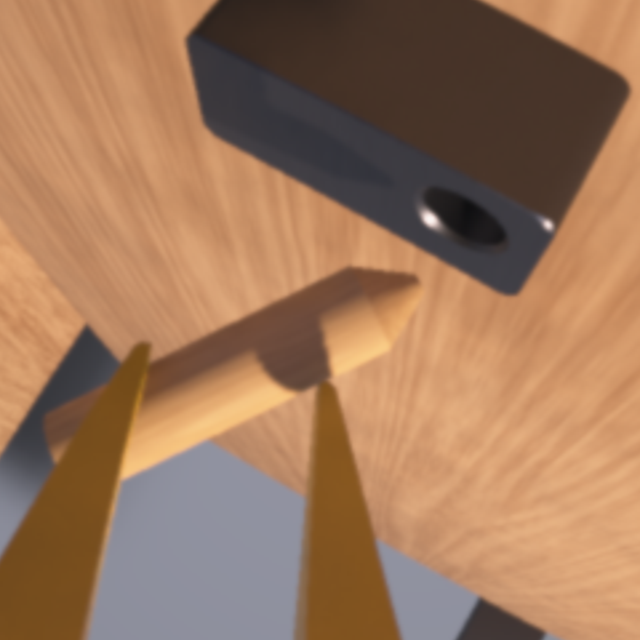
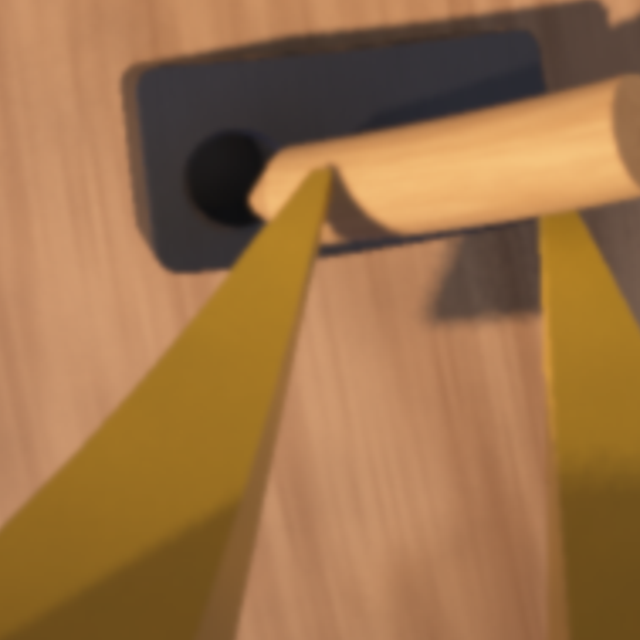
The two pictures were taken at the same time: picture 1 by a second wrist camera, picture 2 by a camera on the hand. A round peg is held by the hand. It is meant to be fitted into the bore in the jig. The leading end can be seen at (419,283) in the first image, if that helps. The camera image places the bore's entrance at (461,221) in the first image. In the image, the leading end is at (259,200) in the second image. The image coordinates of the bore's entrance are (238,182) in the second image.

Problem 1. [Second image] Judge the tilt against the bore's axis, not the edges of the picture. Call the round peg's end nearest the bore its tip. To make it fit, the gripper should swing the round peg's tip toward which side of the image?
Right

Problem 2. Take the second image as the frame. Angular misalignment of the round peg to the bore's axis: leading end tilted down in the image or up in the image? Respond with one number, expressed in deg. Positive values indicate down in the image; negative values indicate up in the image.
+12

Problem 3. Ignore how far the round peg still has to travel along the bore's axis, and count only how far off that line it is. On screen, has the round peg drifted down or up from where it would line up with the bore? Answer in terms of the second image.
Down

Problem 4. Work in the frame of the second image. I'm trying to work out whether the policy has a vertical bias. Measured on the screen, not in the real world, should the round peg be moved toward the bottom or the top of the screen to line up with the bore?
Top

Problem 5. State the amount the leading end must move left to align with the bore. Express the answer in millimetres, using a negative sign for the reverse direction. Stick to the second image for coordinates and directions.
+0.6
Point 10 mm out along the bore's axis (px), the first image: (432,268)
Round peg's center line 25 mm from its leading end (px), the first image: (279,351)
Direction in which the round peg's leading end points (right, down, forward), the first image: [0.90, -0.44, 0.08]
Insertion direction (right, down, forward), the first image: [0.49, -0.82, 0.30]
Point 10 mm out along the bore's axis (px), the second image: (250,189)
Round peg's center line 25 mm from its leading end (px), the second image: (387,183)
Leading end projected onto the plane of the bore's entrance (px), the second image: (242,190)
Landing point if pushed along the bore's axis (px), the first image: (459,216)
